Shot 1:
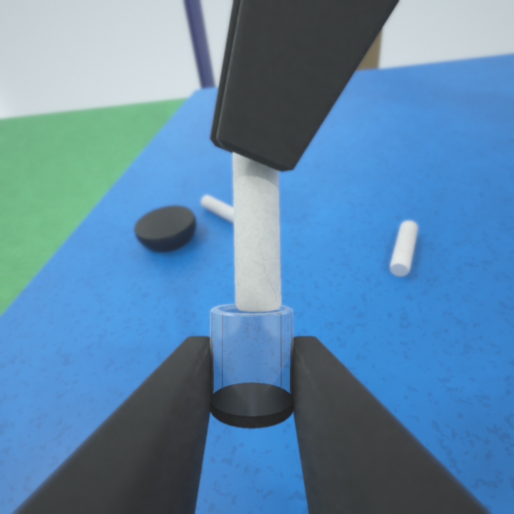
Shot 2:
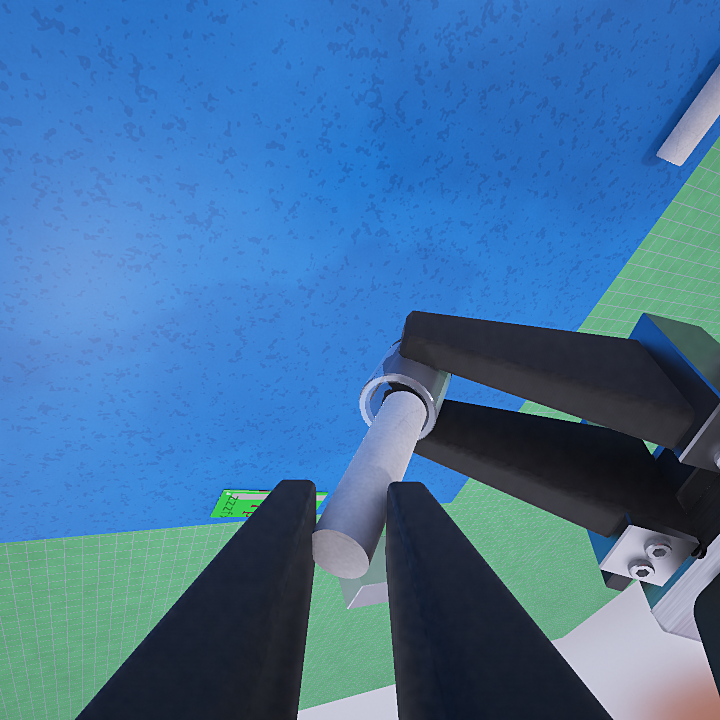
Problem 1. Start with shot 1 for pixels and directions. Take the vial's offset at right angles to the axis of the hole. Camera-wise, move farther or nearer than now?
Farther

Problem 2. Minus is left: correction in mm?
-1.6 mm
